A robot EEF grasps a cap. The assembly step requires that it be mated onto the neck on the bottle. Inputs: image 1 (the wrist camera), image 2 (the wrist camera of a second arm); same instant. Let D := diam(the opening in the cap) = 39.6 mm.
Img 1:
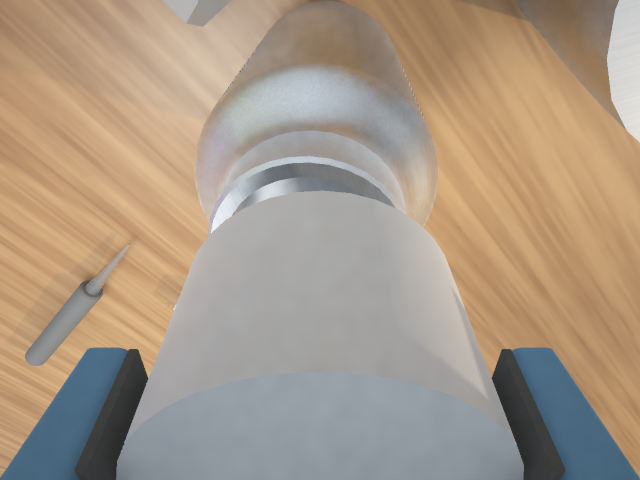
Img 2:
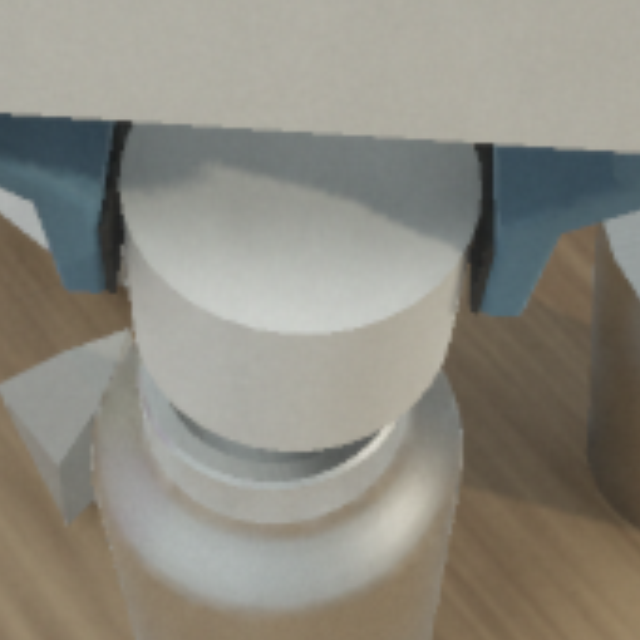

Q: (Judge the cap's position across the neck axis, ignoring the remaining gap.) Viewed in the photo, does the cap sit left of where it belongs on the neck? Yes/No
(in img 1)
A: No
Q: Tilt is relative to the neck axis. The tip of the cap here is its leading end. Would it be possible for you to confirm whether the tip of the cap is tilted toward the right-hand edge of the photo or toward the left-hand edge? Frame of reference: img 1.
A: It is tilted toward the left-hand edge.
